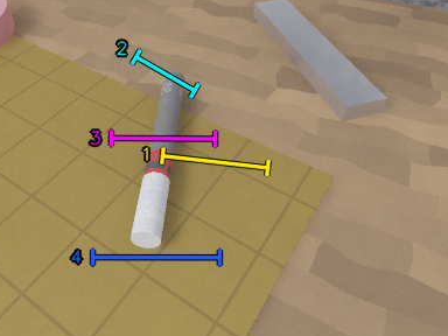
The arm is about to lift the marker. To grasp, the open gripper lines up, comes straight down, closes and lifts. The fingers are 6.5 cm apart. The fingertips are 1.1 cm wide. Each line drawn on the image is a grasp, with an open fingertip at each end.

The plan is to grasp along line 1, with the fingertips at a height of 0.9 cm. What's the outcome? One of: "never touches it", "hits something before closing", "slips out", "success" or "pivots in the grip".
hits something before closing
